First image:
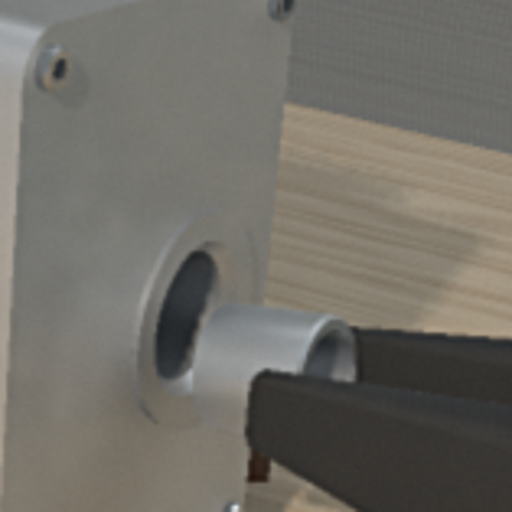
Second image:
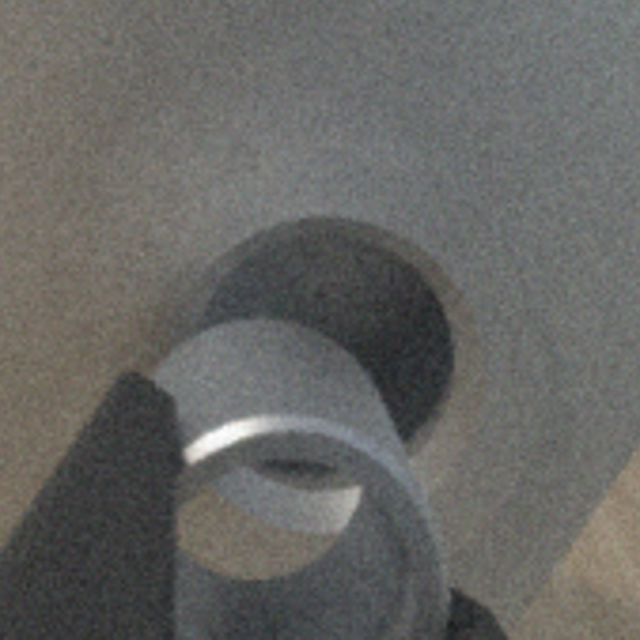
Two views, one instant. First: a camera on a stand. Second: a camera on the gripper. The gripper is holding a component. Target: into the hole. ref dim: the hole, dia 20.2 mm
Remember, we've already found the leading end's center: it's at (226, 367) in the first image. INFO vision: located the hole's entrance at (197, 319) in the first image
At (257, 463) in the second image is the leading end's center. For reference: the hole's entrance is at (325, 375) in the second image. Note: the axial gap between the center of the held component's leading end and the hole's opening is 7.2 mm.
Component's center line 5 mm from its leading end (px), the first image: (255, 371)
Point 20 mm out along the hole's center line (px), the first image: (313, 353)
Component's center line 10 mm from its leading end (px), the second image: (270, 534)
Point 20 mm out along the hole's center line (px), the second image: (343, 546)
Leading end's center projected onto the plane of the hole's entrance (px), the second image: (258, 407)
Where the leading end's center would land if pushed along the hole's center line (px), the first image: (184, 354)

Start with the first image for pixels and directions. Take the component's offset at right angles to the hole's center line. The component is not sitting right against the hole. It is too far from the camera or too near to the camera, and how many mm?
Too near to the camera, by 0.6 mm.

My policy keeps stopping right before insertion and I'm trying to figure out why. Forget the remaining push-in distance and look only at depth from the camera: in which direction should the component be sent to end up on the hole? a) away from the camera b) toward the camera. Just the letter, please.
a

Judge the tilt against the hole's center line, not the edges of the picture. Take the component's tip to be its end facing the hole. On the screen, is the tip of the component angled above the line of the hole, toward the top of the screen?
No

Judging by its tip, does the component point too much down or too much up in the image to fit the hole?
down

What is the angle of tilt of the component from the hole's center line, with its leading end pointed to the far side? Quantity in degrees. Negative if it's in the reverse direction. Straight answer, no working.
4.1

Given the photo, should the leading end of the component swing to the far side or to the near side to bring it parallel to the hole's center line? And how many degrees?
4.1° to the near side

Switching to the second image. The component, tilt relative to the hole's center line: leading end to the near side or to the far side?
Far side

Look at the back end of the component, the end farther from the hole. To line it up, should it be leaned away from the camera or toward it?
Away
